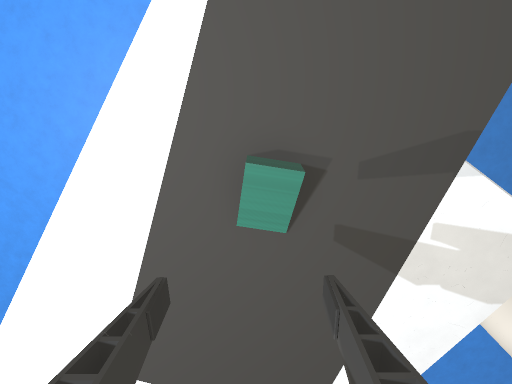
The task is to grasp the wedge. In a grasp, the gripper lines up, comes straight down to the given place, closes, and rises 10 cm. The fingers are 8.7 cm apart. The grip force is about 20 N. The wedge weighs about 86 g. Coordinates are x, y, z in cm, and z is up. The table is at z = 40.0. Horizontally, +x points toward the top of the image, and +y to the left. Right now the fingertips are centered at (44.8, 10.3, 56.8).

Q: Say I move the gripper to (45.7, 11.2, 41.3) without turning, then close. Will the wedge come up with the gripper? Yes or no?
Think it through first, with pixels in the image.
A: Open fingertips: (203, 189) and (284, 188)
Their height above the table: 1.3 cm
Way in: a finger hits the wedge at (291, 184).
Answer: No

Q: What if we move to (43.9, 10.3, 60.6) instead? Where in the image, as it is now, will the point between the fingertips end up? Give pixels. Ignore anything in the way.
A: (241, 359)

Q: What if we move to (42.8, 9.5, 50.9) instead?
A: (260, 262)

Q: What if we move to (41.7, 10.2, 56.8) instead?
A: (247, 332)

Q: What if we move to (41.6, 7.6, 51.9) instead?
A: (284, 283)

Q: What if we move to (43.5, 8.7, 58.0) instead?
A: (274, 323)

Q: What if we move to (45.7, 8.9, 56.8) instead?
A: (271, 276)

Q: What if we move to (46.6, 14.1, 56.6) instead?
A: (176, 259)

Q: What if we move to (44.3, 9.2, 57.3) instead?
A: (264, 302)
